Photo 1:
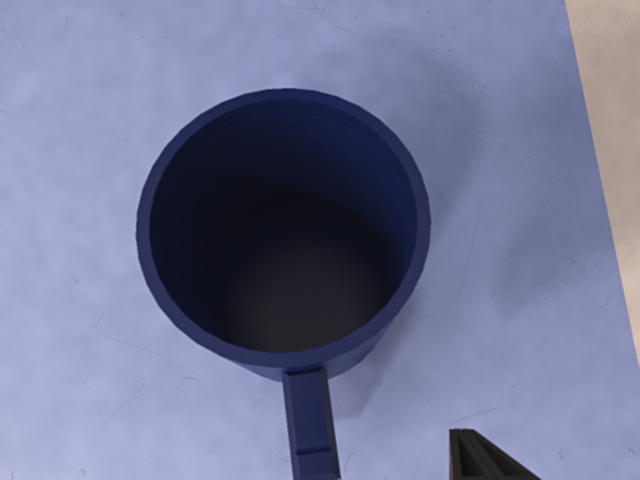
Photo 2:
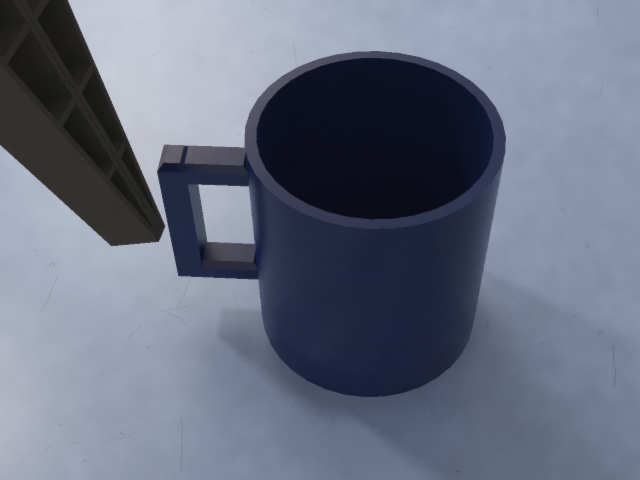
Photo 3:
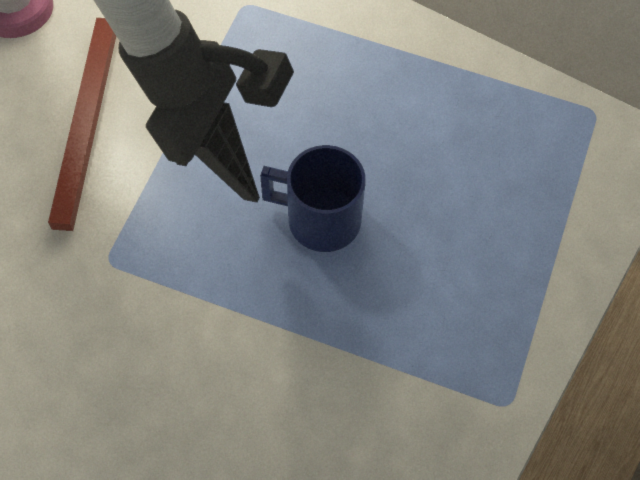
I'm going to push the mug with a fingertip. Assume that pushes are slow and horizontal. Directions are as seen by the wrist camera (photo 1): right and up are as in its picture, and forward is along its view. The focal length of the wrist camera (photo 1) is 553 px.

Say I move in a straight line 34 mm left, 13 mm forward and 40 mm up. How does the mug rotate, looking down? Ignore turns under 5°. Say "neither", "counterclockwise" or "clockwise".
neither
